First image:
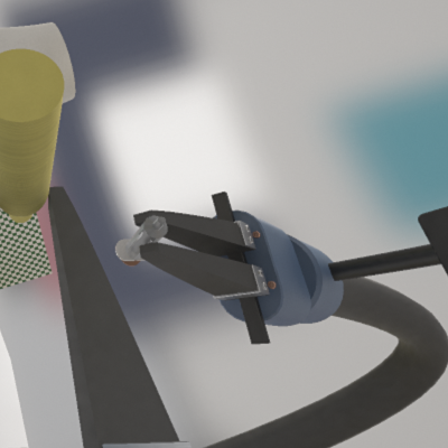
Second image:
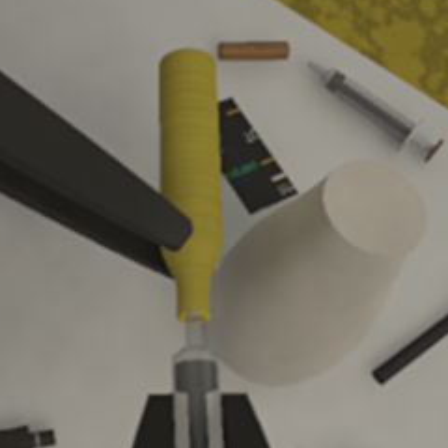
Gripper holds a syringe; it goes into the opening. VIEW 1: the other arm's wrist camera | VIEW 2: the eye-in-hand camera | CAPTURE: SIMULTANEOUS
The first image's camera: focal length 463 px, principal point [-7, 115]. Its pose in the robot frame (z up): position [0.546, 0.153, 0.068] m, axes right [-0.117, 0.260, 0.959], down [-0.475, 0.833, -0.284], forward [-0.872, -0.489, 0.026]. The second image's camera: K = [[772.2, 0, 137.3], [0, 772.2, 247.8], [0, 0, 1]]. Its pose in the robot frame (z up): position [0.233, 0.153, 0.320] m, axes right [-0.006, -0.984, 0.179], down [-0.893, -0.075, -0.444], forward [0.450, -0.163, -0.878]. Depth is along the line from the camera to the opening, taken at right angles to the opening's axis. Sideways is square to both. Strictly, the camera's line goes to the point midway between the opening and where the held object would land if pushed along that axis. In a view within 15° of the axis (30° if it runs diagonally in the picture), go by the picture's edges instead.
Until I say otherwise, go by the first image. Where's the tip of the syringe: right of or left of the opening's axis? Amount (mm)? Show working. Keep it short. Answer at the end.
Tip at [161, 220], opening at [20, 211]
Gap along the axis ≈ 20.2 mm
Pushed straight in, it lands at [173, 207]
Its miss has a component of 138.0 px right
Scale that way ≈ 2.23 px/mm
Offset = 138.0 / 2.23 = 61.9 mm
Answer: 61.9 mm right
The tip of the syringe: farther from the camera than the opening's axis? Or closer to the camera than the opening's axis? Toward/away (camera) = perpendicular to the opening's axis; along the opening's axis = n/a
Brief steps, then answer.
The first image: tip at [161, 220], opening at [20, 211]
The second image: tip at [192, 310], opening at [193, 319]
Let g be the gap along the axis, d the offset away from the first image's camera, and s the offset to the right in the first image
s ≈ 61.8 mm
In the first image it looks 3.8 mm out along the axis: 0.31 g - 0.85 d + 0.43 s = 3.8
In the second image it looks -2.2 mm out along the axis: 0.95 g - 0.15 d - 0.27 s = -2.2
Solving: g = 20.7 mm, d = 34.3 mm
Answer: farther
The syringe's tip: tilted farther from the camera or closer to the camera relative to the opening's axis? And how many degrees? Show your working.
Tip at [161, 220]
50 mm back along its center line: [140, 243]
If it were straight, that would be at [139, 245]
The difference has a component of 2.3 px farther from the camera
At about 1.61 px/mm, that's 2.3 / 1.61 = 1.4 mm
Its back end leans asin(1.4 / 50) = 2° that way, so its tip points closer to the camera
Answer: 2 deg closer
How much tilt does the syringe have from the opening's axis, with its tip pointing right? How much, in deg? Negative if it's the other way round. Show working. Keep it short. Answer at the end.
Tip at [161, 220]
50 mm back along its center line: [140, 243]
If it were straight, that would be at [139, 245]
The difference has a component of 0.4 px right
At about 1.8 px/mm, that's 0.4 / 1.8 = 0.2 mm
Its back end leans asin(0.2 / 50) = 0° that way
Answer: 0
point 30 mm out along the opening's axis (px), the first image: [20, 229]
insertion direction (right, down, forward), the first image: [-0.05, -0.49, -0.87]
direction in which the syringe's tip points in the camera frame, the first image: [-0.07, -0.47, -0.88]
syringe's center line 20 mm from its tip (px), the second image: [196, 386]
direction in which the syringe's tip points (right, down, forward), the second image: [-0.02, -0.91, 0.41]
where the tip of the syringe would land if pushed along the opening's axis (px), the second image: [191, 239]
